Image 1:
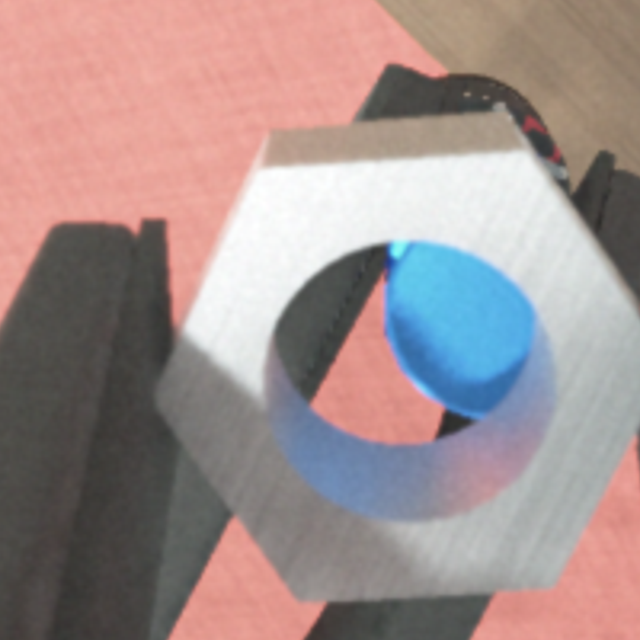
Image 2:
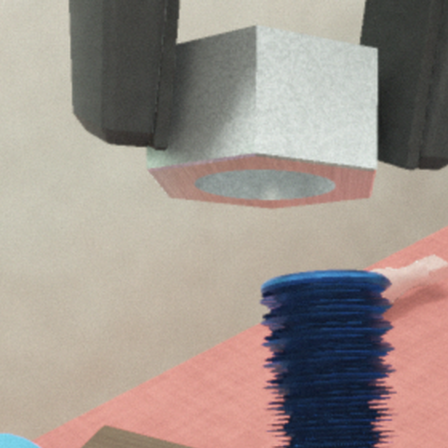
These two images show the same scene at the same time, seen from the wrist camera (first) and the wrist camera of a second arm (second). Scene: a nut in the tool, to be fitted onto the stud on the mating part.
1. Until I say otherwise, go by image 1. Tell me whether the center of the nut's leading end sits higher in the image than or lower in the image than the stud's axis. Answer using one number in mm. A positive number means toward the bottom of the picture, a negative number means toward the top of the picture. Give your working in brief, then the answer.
Leading end at (402, 317), stud at (496, 312)
Gap along the axis ≈ 11.6 mm
Pushed straight on, it lands at (403, 284)
Its miss has a component of 25.9 px toward the top of the picture
Scale that way ≈ 14.31 px/mm
Offset = 25.9 / 14.31 = 1.8 mm
Answer: -1.8
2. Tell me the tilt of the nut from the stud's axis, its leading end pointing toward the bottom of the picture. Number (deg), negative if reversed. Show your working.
Leading end at (402, 317)
10 mm back along its center line: (407, 363)
If it were straight, that would be at (402, 351)
The difference has a component of 12.8 px toward the bottom of the picture
At about 16.86 px/mm, that's 12.8 / 16.86 = 0.8 mm
Its rear end leans asin(0.8 / 10) = 5° that way, so its leading end points toward the top of the picture
Answer: -5
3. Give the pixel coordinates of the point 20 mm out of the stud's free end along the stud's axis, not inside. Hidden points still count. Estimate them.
(510, 377)
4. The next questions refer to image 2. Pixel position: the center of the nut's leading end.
(264, 185)
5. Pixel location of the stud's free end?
(324, 281)
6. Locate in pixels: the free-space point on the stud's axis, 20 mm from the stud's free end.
(317, 116)
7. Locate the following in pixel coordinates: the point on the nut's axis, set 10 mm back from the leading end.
(266, 101)
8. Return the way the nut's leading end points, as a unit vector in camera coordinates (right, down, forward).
[-0.01, 1.00, -0.01]
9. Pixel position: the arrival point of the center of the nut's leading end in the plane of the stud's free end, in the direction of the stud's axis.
(269, 282)
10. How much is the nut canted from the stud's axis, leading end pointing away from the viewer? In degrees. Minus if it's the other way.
+3
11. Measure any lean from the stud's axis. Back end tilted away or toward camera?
toward
